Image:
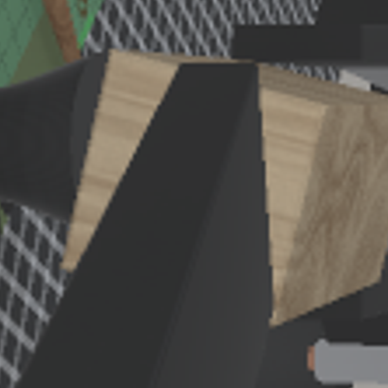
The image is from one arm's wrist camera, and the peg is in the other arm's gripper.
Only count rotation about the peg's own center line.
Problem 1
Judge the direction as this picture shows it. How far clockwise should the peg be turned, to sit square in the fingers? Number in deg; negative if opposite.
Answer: -14
